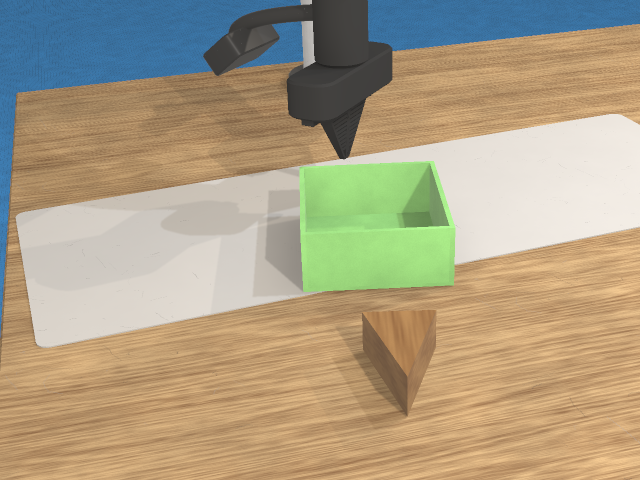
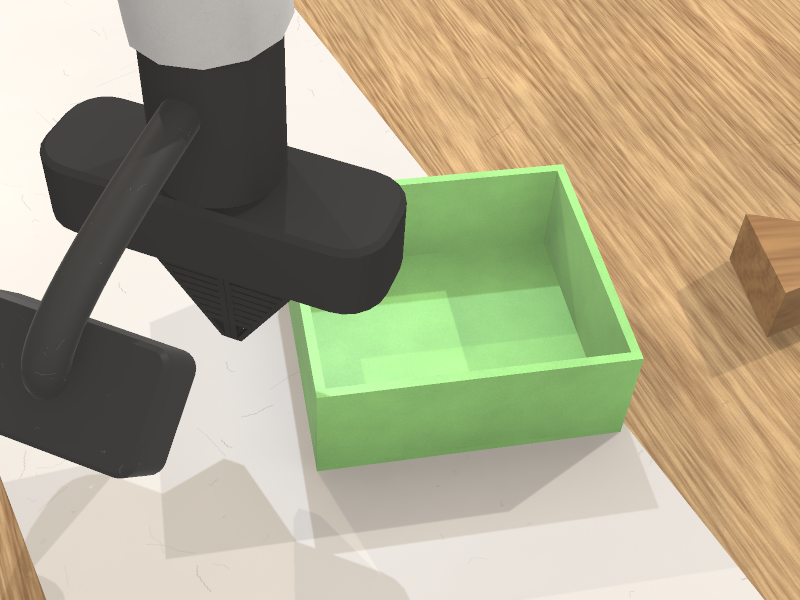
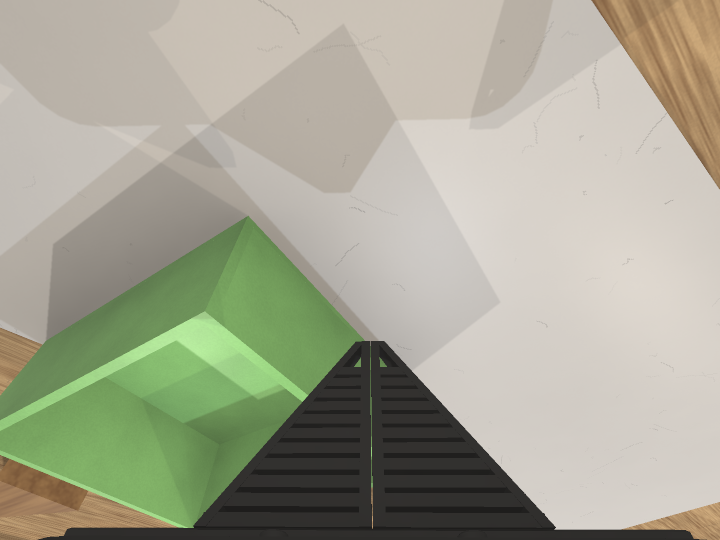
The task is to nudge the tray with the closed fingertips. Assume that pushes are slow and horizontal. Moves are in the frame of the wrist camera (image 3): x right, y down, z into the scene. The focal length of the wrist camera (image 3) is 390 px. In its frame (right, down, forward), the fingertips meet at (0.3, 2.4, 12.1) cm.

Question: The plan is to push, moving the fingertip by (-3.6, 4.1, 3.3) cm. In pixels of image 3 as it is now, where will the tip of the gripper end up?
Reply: (278, 433)

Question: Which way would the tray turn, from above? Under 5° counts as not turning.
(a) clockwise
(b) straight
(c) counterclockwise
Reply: a

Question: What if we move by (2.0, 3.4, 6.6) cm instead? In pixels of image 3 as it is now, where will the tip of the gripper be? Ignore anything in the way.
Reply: (407, 389)

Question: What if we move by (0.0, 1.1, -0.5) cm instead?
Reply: (370, 386)
